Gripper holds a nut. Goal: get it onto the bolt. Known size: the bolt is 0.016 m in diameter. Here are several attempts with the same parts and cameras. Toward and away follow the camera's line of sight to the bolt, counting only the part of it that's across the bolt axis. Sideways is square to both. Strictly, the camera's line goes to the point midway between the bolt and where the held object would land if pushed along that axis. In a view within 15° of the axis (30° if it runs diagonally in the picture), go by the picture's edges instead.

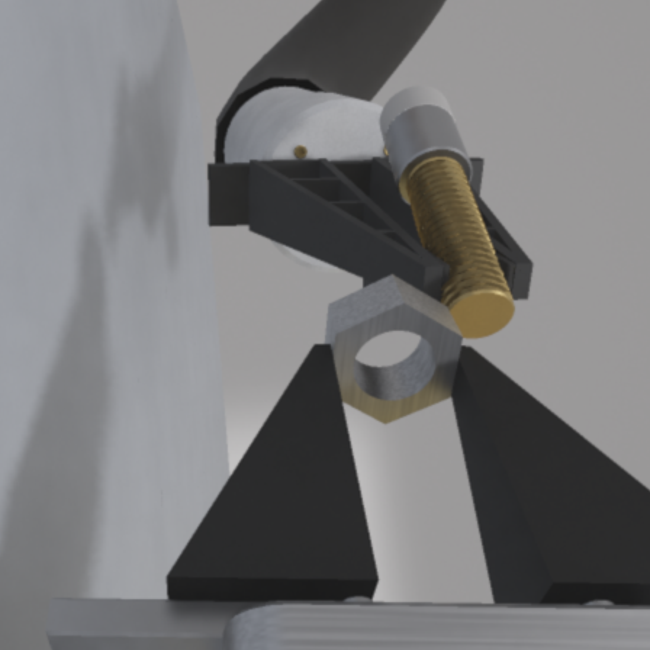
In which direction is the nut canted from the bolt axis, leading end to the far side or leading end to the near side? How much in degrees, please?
Far side, 15°
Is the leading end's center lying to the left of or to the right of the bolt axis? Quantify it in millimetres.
Left, 21.1 mm
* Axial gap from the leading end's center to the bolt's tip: 5.5 mm

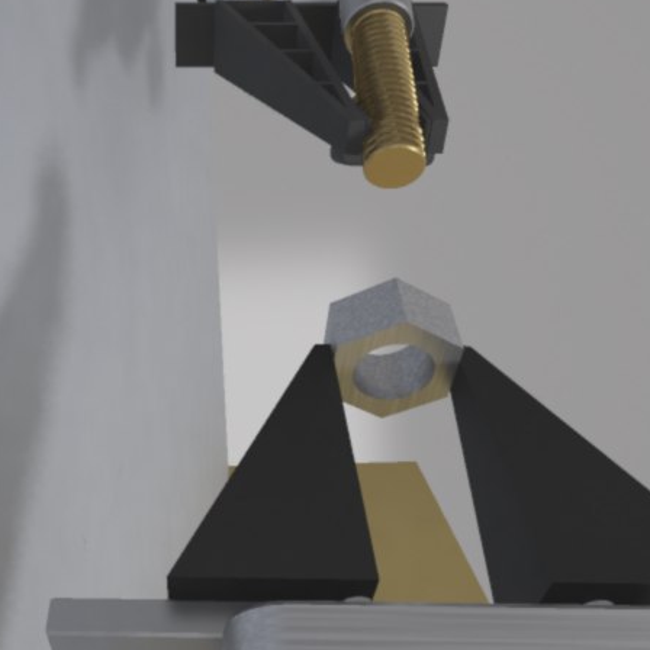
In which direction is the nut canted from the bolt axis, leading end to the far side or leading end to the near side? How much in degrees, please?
Far side, 12°
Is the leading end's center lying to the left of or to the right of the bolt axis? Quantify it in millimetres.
Left, 6.4 mm
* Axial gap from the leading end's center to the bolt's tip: 47.1 mm

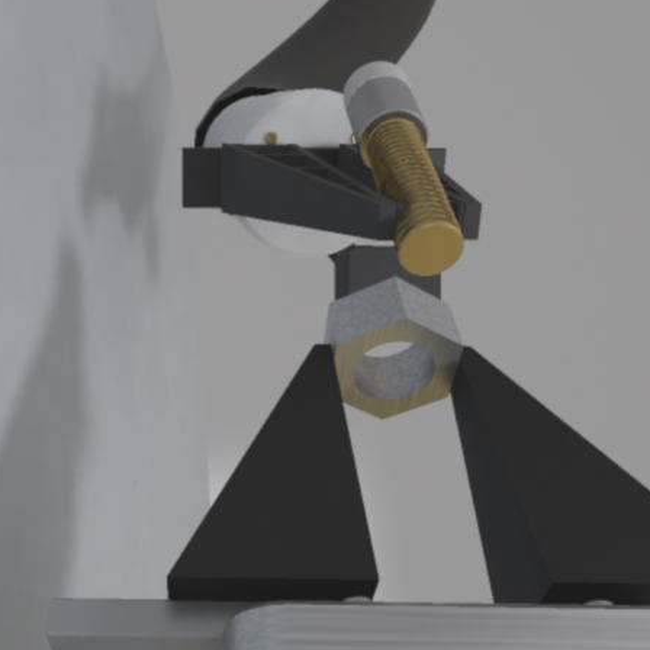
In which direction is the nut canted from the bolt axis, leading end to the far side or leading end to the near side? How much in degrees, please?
0°
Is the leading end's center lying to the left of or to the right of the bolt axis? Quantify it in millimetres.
Left, 15.1 mm
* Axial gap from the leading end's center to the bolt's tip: 22.2 mm

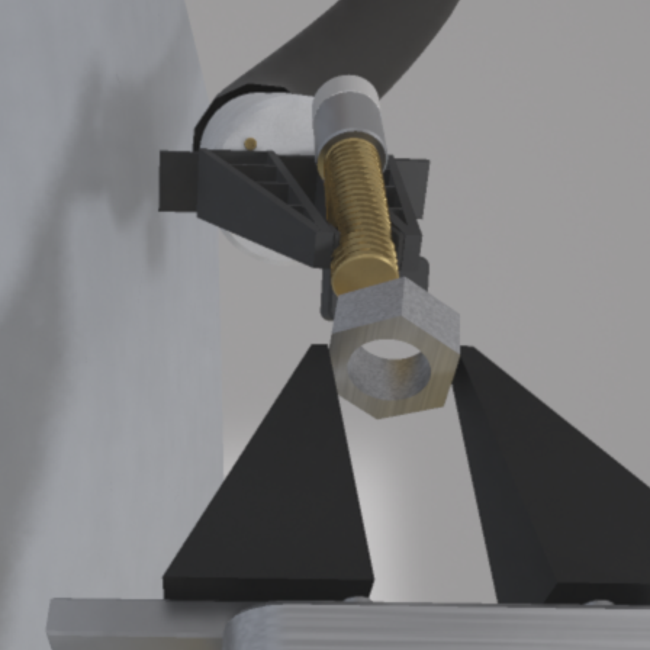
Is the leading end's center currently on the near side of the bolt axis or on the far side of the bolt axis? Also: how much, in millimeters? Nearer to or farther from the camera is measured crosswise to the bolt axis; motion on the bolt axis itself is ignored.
Far side, 3.0 mm
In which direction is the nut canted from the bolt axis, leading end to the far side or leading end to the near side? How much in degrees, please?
Far side, 5°
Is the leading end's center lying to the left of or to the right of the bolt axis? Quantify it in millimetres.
Right, 4.6 mm
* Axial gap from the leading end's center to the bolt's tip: 14.2 mm

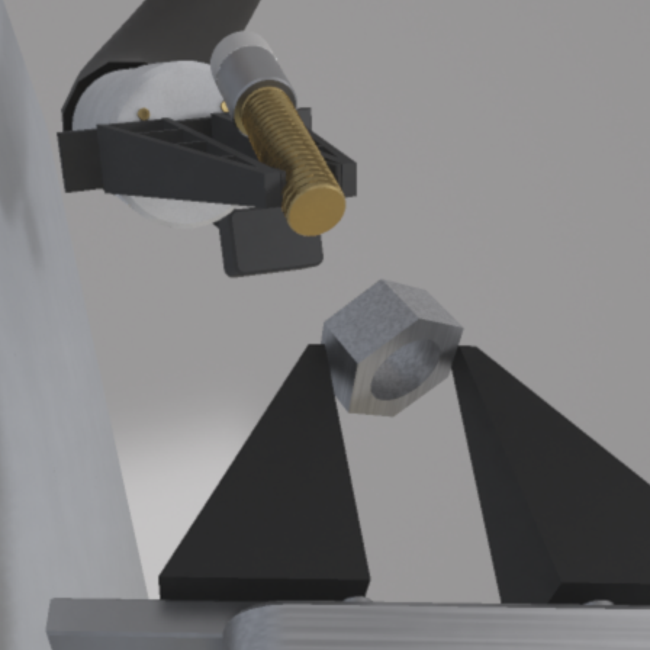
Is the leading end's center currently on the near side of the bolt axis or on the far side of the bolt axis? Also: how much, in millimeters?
Far side, 4.1 mm
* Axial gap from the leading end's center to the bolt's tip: 39.5 mm

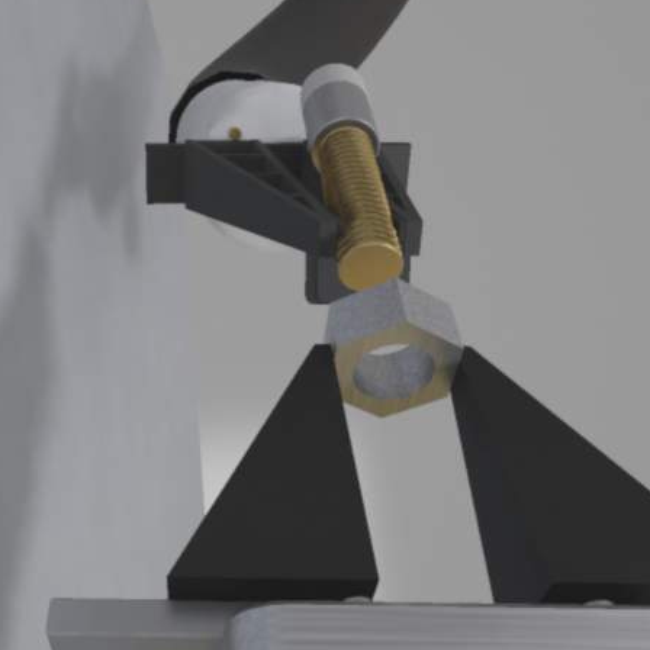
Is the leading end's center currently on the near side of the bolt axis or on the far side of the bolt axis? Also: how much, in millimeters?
0.0 mm
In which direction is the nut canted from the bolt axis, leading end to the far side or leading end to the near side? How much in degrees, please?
0°
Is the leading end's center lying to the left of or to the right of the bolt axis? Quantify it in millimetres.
0.0 mm
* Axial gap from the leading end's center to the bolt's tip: 20.3 mm
